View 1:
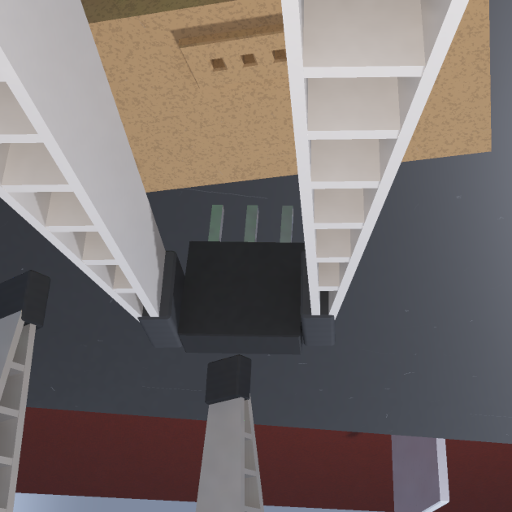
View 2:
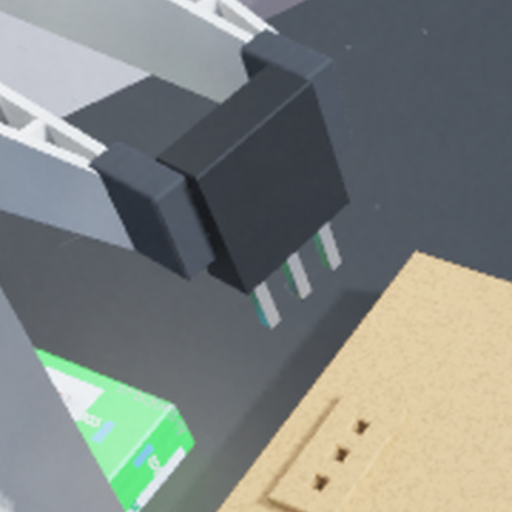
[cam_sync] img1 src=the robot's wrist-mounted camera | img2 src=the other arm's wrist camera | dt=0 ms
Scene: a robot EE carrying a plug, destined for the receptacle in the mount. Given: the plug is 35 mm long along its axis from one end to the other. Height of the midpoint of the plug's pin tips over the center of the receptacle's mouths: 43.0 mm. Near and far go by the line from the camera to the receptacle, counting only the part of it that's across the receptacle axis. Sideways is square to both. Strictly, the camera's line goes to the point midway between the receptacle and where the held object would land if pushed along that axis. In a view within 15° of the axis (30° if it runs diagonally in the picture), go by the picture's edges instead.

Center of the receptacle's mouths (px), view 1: x=248, y=60
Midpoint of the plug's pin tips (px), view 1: x=253, y=208
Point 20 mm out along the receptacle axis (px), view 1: x=244, y=123
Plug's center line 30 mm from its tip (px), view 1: x=242, y=324
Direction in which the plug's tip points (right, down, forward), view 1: [0.02, -0.88, 0.47]
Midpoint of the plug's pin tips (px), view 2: x=302, y=292
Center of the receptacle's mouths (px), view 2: x=338, y=453
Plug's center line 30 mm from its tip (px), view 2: x=244, y=145
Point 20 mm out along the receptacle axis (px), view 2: x=315, y=387
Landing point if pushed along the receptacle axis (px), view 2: x=354, y=448
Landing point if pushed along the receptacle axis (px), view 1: x=259, y=65
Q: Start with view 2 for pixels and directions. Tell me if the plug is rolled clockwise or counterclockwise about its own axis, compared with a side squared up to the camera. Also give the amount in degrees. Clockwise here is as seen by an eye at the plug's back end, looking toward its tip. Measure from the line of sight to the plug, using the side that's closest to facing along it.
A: Counterclockwise, 32°
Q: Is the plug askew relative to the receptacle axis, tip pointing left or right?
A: Right
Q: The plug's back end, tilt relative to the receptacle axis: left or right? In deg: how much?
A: Left, 2°
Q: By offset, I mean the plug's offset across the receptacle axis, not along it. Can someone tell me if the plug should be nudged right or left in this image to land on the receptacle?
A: It should be nudged left.
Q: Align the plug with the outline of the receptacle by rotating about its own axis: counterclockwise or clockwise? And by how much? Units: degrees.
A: Counterclockwise, 10°
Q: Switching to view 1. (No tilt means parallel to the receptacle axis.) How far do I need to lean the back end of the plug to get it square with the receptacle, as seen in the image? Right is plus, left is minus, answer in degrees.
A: 2°
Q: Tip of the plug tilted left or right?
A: Right
